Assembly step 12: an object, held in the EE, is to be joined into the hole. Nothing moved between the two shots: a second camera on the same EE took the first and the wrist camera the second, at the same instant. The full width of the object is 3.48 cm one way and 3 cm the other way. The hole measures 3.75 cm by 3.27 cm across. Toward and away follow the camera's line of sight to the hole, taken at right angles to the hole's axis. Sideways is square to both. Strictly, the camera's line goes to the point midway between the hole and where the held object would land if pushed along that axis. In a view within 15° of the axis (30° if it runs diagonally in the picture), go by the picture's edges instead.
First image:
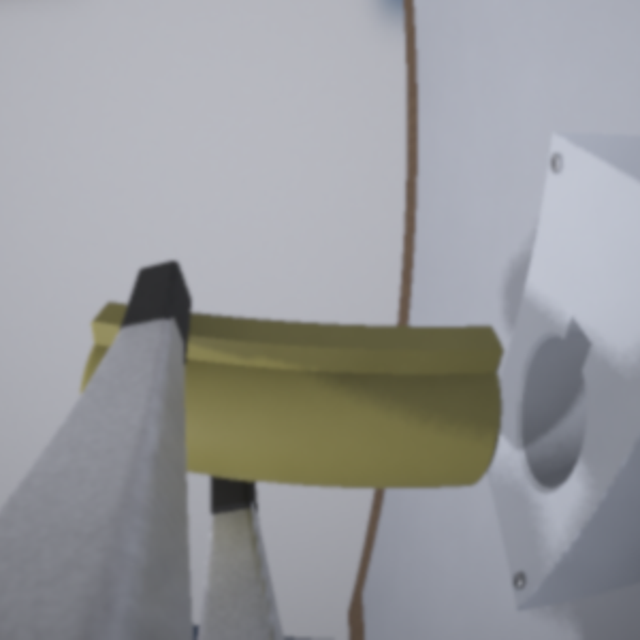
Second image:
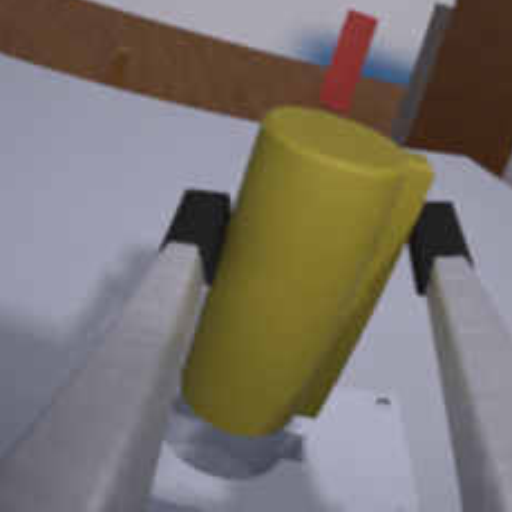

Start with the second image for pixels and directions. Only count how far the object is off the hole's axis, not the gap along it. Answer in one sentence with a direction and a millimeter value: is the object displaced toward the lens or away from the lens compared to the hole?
It is displaced 1.2 mm away from the lens.

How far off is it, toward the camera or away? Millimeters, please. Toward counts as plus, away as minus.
-1.2 mm
